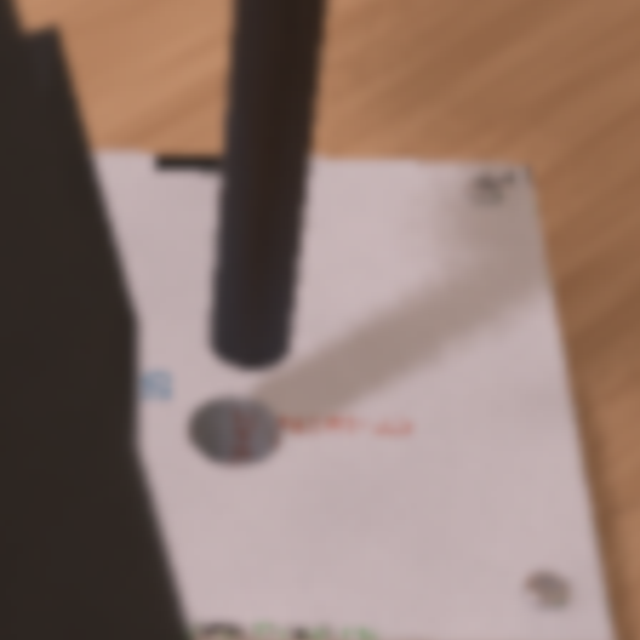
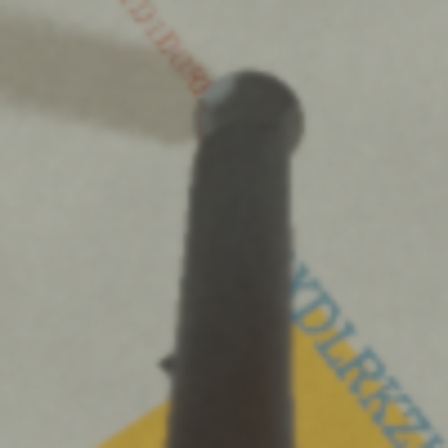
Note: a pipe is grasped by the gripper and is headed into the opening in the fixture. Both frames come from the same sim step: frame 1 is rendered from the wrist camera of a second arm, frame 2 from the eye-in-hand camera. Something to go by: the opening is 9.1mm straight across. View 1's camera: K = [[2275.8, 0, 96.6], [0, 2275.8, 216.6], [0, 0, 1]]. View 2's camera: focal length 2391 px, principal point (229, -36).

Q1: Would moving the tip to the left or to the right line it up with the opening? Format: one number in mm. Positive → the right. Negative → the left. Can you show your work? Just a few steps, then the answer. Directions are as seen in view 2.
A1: Tip at (241, 170), opening at (248, 123)
Gap along the axis ≈ 11.8 mm
Pushed straight in, it lands at (243, 116)
Its miss has a component of 5.4 px to the left
Scale that way ≈ 12.34 px/mm
Offset = 5.4 / 12.34 = 0.4 mm
Final answer: 0.4

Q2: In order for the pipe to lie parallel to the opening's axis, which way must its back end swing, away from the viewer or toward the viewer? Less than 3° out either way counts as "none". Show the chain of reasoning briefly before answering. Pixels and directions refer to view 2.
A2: Tip at (241, 170)
30 mm back along its center line: (234, 339)
If it were straight, that would be at (234, 340)
The difference has a component of 0.4 px toward the viewer
At about 14.25 px/mm, that's 0.4 / 14.25 = 0.0 mm
Its back end leans asin(0.0 / 30) = 0° that way
Final answer: none

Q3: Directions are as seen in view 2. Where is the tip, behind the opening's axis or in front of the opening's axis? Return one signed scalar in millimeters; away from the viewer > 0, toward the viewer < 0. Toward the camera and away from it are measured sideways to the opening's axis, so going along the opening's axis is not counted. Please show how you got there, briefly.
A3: View 2: tip at (241, 170), opening at (248, 123)
View 1: tip at (249, 341), opening at (235, 430)
Let g be the gap along the axis, d the offset away from view 2's camera, and s the offset to the right in view 2
s ≈ -0.4 mm
In view 2 it looks 3.6 mm out along the axis: 0.34 g + 0.94 d = 3.6
In view 1 it looks 8.2 mm out along the axis: 0.68 g + 0.41 d - 0.61 s = 8.2
Solving: g = 12.0 mm, d = -0.5 mm
Final answer: -0.5
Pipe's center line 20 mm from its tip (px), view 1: (264, 173)
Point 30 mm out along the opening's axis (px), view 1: (255, 190)
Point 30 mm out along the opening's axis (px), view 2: (243, 272)
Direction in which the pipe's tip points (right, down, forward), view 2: [0.02, -0.28, 0.96]
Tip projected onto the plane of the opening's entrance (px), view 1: (242, 430)
